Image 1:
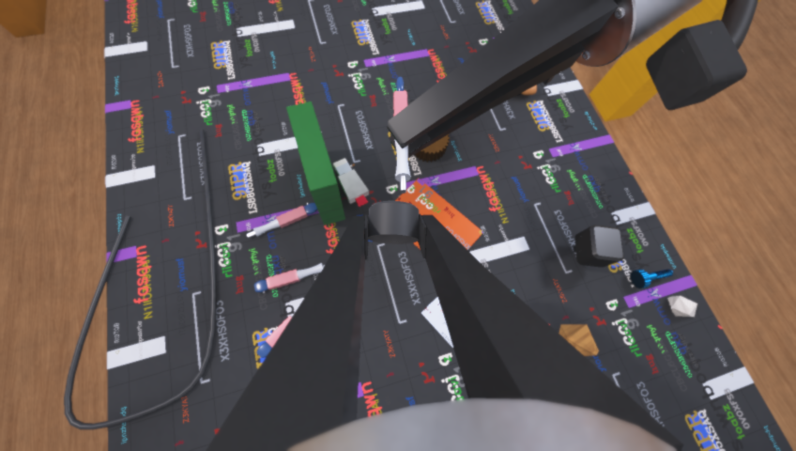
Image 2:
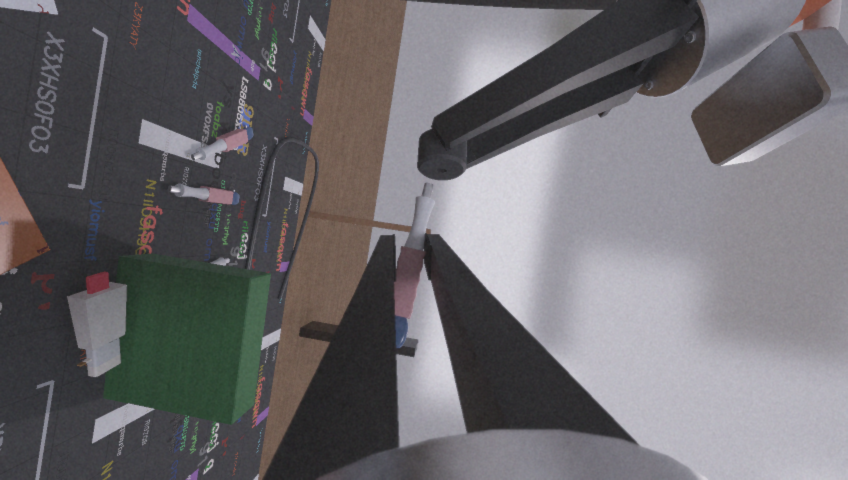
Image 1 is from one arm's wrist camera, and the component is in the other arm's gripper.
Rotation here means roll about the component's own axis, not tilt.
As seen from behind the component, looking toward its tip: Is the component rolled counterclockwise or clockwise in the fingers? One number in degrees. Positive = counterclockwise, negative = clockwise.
1
